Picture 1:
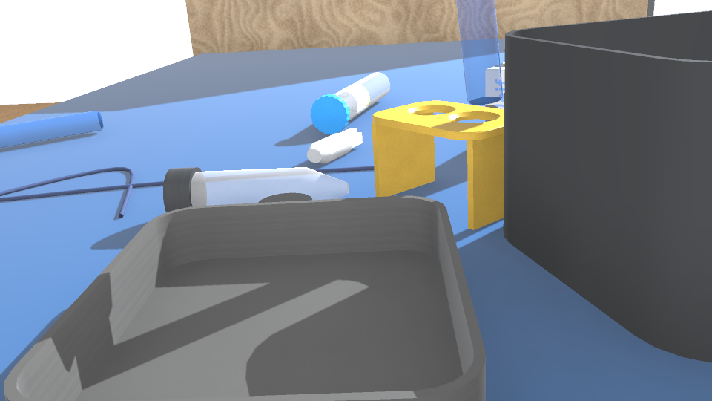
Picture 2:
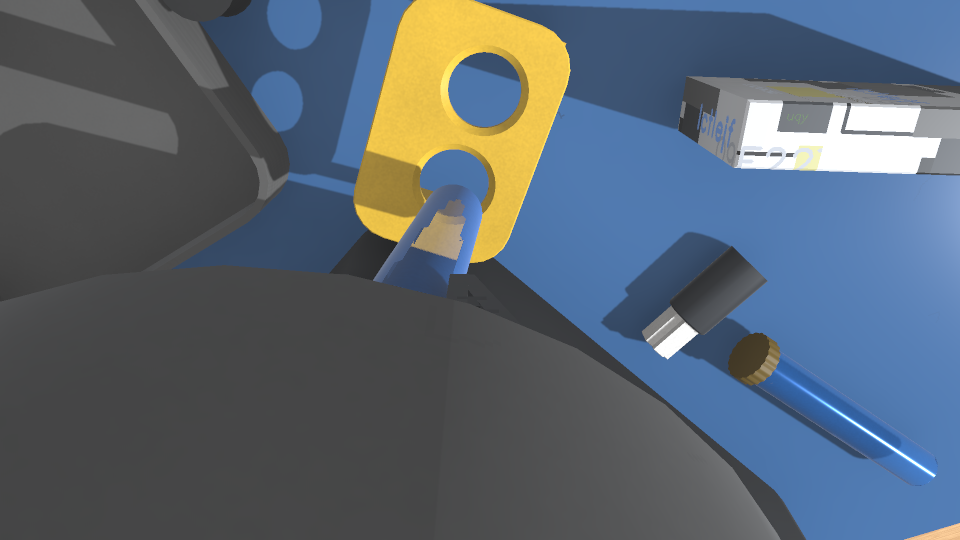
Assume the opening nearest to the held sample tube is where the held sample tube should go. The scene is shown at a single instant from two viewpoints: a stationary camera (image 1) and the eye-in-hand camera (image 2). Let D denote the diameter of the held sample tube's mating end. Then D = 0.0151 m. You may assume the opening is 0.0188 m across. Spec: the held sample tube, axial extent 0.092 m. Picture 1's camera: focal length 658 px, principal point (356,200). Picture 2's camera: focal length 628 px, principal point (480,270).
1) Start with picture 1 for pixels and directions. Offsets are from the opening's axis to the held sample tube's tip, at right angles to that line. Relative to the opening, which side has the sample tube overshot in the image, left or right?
Right

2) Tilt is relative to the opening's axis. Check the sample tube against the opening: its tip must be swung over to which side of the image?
Left

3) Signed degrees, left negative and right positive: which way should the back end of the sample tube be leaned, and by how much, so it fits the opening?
+5°

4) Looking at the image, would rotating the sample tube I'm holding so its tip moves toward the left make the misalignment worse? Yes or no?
No

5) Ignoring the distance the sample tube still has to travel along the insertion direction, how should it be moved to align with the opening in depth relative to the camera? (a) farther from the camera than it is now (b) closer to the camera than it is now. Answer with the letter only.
a

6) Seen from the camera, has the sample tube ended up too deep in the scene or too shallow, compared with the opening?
Too shallow

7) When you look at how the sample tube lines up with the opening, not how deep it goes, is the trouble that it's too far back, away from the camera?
No

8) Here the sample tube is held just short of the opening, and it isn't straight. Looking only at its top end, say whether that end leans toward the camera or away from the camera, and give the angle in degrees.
Toward the camera, 2°

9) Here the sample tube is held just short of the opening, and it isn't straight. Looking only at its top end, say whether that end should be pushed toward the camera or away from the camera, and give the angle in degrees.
Away from the camera, 2°

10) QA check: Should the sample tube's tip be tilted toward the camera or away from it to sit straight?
The tip should be tilted 2° toward the camera.
